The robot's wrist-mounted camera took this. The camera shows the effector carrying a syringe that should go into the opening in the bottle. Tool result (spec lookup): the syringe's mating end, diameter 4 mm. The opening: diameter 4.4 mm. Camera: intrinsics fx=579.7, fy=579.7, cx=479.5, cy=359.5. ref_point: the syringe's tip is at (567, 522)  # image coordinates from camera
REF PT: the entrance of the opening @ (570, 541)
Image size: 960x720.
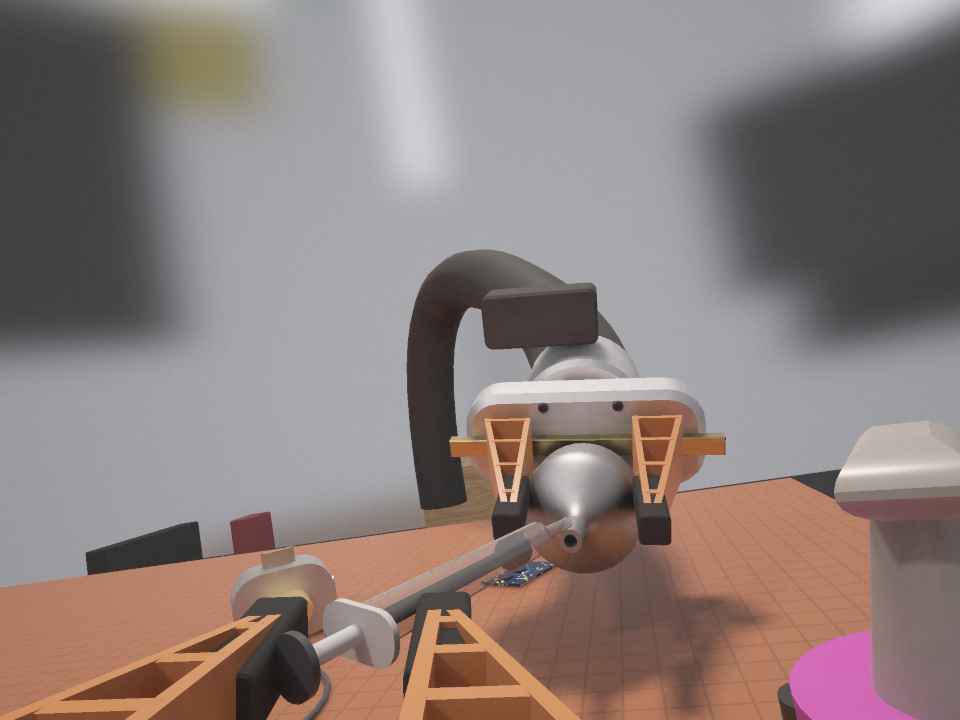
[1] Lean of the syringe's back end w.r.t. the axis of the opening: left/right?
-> left

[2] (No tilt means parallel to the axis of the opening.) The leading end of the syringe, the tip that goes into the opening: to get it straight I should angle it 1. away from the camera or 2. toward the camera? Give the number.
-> 1

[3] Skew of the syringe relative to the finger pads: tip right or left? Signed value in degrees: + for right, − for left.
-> 35

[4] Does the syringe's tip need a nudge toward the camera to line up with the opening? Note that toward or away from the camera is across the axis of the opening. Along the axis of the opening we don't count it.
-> no

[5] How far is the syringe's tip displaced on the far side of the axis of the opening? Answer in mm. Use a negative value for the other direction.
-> -8.3
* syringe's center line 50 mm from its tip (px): (482, 567)
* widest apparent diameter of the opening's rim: 14 px
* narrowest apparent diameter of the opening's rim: 13 px
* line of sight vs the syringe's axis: 29 degrees
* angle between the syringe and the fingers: 35 degrees
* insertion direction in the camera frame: [0.25, 0.02, 0.97]
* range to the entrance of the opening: 20.6 cm
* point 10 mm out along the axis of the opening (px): (567, 549)
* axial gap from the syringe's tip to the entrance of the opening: 10.0 mm
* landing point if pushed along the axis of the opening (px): (570, 515)
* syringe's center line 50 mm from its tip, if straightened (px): (546, 576)
